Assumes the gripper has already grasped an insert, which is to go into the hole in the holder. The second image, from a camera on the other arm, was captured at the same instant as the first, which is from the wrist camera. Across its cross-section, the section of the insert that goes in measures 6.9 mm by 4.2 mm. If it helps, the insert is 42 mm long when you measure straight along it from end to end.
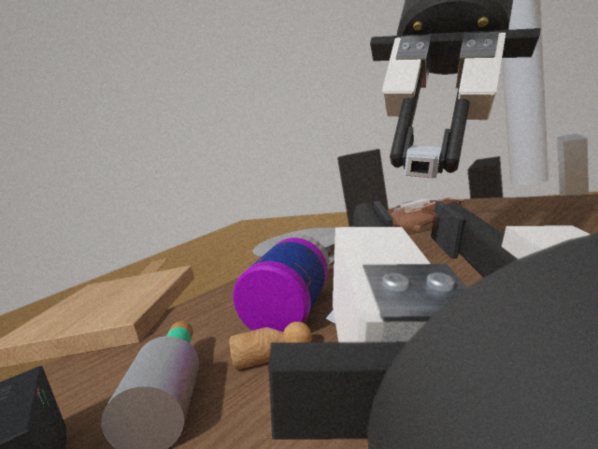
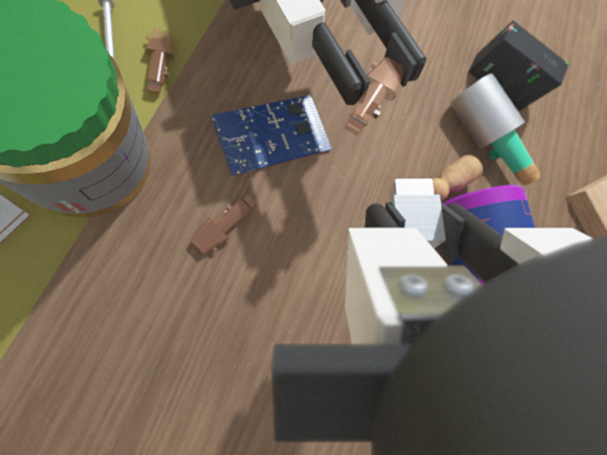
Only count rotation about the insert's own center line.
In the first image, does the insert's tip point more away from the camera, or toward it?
Away
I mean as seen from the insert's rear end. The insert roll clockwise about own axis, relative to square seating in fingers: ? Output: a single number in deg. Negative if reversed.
-10
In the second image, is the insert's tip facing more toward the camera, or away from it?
Toward
